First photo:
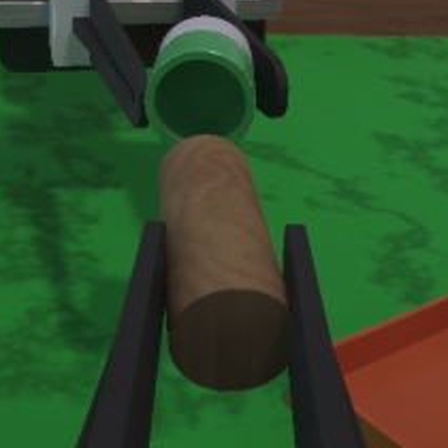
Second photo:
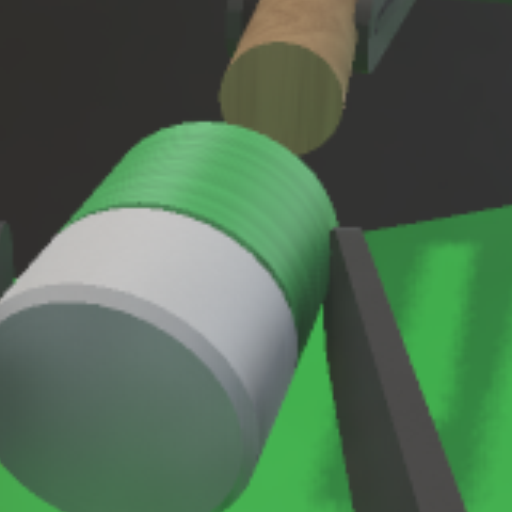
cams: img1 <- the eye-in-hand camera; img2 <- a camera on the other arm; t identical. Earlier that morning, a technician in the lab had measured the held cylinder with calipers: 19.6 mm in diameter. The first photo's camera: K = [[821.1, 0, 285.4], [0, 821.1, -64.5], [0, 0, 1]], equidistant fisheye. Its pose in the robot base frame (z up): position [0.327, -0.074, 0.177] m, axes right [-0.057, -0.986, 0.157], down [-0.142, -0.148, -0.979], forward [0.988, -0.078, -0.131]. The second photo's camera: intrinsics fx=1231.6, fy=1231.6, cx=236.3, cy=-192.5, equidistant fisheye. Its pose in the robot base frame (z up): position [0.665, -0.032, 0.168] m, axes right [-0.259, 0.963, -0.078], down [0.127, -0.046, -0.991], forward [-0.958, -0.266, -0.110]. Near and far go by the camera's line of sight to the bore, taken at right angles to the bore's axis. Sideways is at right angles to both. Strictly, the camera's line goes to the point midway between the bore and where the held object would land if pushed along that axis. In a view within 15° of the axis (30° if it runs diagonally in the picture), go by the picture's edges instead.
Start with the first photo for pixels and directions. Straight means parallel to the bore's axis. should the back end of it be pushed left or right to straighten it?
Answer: left

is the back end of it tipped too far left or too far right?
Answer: right
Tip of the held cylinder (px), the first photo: (204,176)
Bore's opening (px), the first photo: (199,104)
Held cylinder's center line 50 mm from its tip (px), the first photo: (227,304)
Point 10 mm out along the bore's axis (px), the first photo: (198,116)
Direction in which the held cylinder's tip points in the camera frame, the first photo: [-0.16, -0.14, 0.98]
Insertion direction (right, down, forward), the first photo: [-0.06, -0.13, 0.99]
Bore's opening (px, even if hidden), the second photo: (220,231)
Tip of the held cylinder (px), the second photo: (281,100)
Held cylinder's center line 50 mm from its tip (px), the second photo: (312,6)
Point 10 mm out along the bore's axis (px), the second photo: (240,197)
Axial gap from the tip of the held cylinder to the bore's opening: 45.8 mm
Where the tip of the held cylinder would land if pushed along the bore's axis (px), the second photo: (197,233)
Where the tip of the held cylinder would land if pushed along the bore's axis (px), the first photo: (210,106)

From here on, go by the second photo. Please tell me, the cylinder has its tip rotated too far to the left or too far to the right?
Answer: Too far to the right.

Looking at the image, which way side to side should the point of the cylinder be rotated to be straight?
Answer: Left
